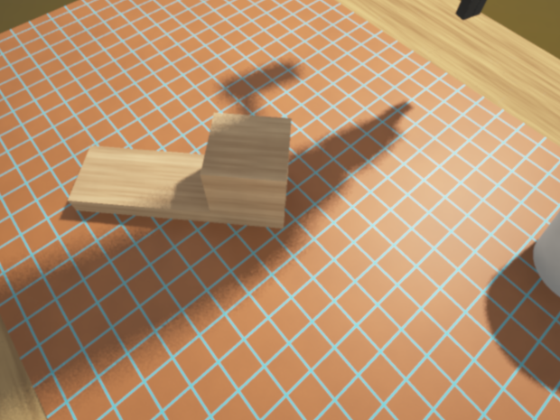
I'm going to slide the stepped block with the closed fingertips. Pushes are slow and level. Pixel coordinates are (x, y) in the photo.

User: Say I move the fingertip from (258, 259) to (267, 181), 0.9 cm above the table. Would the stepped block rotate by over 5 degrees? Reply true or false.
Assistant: true
